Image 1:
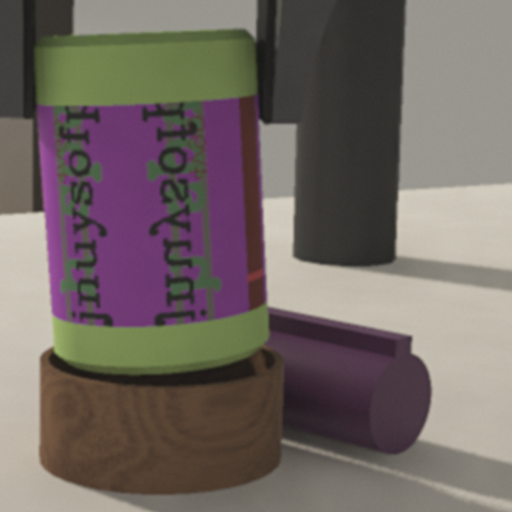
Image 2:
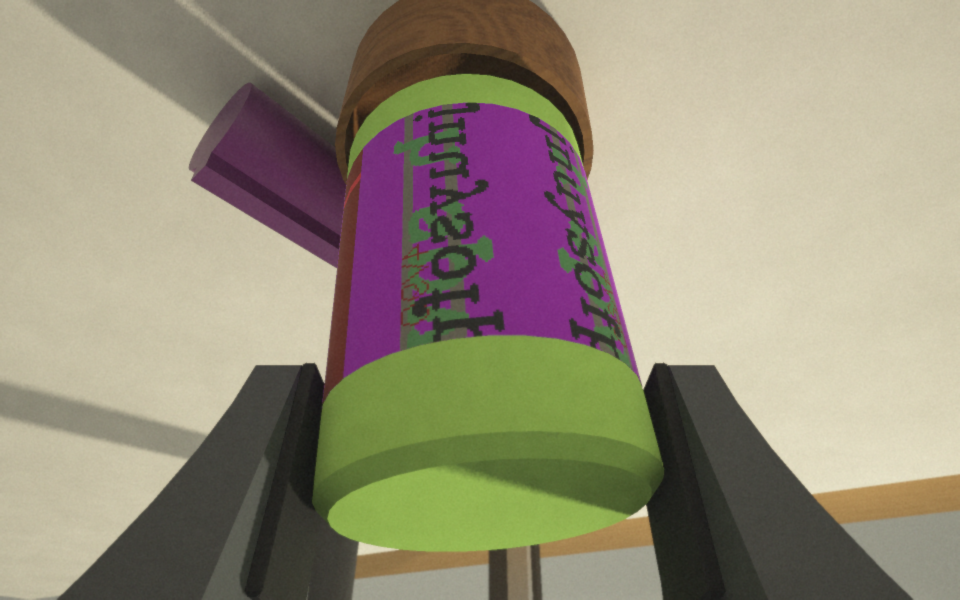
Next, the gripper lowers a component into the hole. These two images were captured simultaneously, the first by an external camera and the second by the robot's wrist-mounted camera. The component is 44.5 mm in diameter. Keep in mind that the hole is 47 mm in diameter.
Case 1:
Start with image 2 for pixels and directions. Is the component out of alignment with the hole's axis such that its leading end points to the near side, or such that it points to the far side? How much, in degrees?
0°
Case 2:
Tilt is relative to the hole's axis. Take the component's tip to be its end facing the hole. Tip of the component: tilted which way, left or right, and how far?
4° to the left
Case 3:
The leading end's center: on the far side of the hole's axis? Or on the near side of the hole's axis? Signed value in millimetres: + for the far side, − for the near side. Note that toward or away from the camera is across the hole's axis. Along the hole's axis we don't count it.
0
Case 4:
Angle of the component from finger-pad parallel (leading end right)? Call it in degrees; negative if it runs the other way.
-4
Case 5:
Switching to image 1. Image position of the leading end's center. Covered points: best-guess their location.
(163, 349)
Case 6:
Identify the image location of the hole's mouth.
(162, 357)
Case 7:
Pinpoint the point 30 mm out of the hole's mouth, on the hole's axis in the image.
(165, 214)
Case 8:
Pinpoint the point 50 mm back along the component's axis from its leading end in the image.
(148, 109)
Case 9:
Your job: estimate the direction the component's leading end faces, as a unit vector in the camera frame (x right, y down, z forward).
[0.04, 0.99, 0.16]
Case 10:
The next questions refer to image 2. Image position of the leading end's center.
(464, 171)
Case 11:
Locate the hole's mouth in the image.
(465, 165)
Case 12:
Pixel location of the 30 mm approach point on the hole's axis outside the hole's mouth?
(461, 284)
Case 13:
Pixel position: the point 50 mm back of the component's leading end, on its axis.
(482, 404)
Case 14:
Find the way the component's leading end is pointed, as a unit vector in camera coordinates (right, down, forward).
[-0.07, -0.81, 0.59]
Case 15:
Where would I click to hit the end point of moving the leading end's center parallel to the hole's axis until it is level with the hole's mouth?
(465, 166)
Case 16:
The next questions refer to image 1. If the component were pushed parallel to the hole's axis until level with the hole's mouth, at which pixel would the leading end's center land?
(162, 357)
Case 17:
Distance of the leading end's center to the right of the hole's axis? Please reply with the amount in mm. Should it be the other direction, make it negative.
0
